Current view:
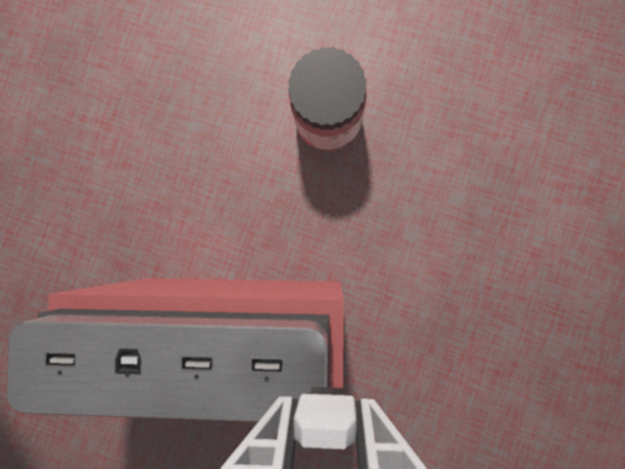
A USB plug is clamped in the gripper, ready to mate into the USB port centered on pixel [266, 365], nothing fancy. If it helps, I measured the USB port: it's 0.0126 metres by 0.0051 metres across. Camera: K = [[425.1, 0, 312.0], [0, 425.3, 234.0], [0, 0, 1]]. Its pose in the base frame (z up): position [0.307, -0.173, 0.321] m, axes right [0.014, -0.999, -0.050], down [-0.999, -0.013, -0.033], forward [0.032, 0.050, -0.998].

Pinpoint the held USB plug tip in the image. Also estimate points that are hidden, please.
[328, 393]

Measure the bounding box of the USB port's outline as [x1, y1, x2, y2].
[251, 358, 282, 372]

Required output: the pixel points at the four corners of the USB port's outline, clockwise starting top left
[251, 358], [282, 359], [282, 372], [251, 371]

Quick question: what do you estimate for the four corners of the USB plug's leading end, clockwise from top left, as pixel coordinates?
[311, 386], [346, 387], [345, 400], [311, 399]

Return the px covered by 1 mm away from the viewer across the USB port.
2.5

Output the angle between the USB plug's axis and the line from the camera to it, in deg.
18

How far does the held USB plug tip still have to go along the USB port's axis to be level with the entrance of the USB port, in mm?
23 mm

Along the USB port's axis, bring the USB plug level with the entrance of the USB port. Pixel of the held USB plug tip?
[329, 373]

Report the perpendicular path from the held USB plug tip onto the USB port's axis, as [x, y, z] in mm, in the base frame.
[2.7, 25.1, 0.0]

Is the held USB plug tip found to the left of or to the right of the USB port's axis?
Right

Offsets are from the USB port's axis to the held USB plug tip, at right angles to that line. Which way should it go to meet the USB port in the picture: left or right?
Left

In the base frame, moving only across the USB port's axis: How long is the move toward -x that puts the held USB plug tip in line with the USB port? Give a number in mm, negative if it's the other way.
-3

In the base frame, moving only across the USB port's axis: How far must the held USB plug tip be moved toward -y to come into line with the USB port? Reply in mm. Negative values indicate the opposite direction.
-25

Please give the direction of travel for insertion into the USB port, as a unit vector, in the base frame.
[0.00, 0.00, -1.00]

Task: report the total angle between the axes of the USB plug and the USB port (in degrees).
1
